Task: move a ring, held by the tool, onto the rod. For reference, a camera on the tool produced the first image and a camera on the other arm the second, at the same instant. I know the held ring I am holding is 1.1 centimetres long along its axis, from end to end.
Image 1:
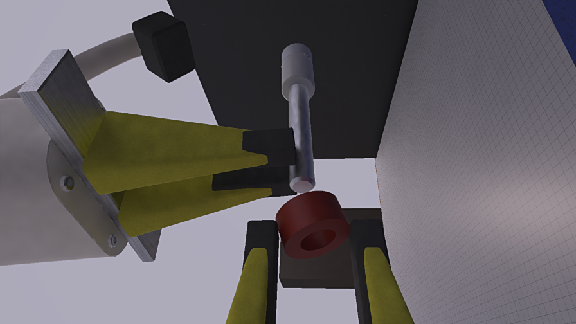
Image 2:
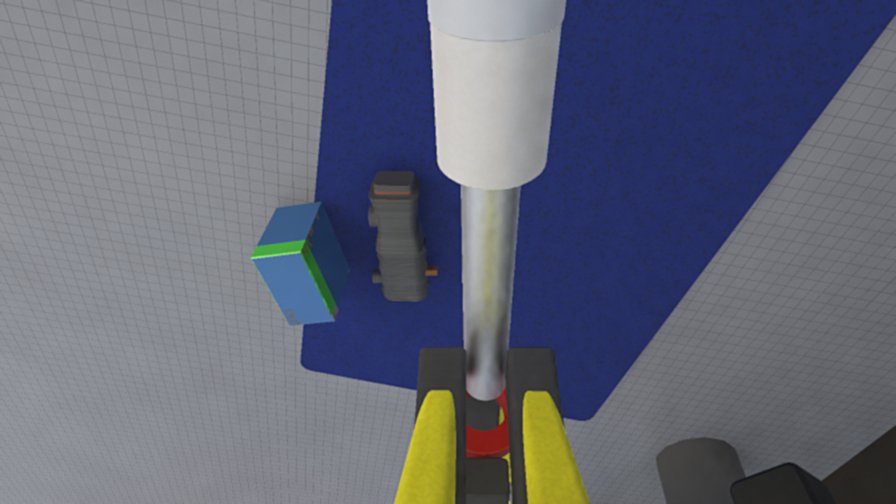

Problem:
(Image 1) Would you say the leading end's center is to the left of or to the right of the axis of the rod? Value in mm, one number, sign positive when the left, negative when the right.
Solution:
-1.1
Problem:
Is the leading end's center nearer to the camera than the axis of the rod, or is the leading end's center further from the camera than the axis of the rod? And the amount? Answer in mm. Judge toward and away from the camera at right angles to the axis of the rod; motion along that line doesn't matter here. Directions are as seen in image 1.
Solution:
0.4 mm further
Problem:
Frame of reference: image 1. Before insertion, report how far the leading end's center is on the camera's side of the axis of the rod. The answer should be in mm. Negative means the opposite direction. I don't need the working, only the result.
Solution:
-0.4
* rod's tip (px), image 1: (302, 187)
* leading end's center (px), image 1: (306, 211)
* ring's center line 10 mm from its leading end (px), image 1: (316, 236)
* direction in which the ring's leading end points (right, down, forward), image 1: [-0.28, -0.70, 0.65]
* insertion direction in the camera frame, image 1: [-0.01, -0.73, 0.69]
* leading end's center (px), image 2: (482, 405)
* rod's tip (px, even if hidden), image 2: (484, 385)
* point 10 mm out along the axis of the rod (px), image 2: (484, 408)
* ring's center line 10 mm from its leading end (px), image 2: (481, 416)
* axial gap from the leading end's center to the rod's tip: 10.5 mm
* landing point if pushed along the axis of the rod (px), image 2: (483, 381)
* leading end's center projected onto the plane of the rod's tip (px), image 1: (305, 187)
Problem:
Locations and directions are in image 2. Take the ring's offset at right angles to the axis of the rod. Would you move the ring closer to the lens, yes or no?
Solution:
Yes
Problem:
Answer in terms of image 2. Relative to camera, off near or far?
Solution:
Far
